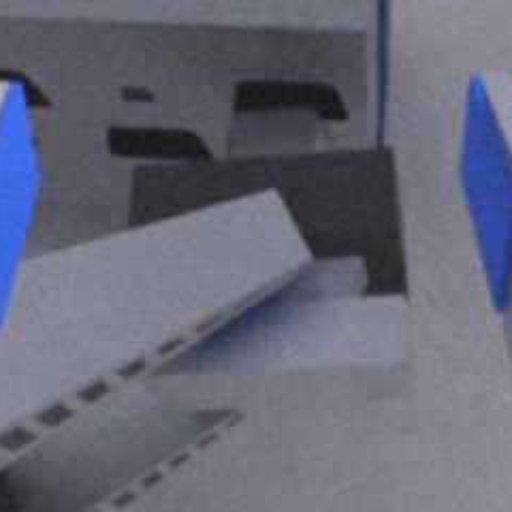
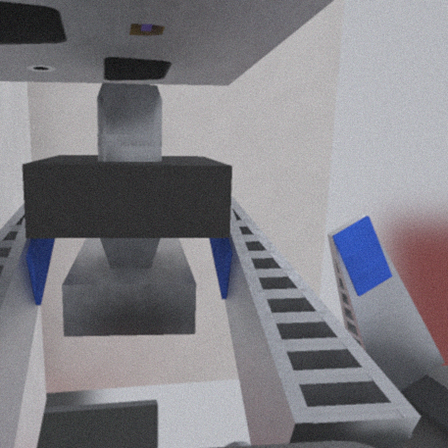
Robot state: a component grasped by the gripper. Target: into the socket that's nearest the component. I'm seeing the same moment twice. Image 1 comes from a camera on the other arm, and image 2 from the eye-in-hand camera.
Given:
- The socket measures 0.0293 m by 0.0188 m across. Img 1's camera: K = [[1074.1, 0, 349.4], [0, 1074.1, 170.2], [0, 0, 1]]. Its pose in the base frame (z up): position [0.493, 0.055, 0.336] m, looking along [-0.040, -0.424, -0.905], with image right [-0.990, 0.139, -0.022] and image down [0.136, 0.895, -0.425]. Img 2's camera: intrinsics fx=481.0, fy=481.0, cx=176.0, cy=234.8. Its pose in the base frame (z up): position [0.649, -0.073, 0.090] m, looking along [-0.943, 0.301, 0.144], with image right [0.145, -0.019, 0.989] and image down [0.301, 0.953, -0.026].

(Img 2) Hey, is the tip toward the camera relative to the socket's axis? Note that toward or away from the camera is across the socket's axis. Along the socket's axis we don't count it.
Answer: Yes
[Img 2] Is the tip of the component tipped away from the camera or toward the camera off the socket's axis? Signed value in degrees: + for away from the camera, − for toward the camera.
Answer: -6
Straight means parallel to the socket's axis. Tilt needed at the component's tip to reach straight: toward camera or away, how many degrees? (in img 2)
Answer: Away, 6°
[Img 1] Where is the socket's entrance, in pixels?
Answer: (288, 101)
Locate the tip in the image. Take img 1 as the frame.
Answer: (278, 123)
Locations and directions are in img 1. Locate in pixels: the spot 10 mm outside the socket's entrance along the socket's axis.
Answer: (285, 136)
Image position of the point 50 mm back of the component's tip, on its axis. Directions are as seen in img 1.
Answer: (281, 317)
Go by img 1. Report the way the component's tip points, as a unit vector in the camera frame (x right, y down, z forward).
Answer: [-0.04, -0.91, 0.42]
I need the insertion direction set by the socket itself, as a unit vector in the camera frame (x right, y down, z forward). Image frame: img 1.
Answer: [0.06, -0.90, 0.42]
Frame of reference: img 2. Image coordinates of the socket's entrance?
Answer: (136, 70)
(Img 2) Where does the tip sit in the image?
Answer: (130, 87)
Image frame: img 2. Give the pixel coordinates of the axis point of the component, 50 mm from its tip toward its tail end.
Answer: (131, 250)
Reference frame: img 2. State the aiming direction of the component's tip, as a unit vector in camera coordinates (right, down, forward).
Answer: [0.01, -0.98, -0.20]
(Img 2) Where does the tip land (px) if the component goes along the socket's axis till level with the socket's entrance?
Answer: (130, 68)
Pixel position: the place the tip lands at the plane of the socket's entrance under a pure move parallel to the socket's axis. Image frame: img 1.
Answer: (280, 104)
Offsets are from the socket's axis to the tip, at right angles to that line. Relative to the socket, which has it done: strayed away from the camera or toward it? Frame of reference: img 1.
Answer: away
